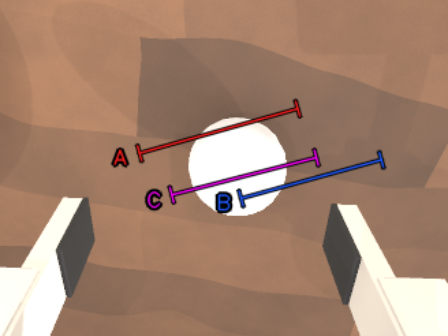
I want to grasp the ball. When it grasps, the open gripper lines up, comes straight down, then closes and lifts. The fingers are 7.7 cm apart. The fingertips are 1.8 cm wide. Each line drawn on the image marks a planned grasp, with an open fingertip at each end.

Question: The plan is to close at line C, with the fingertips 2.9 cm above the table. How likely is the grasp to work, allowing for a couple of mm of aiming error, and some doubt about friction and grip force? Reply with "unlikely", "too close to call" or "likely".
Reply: likely
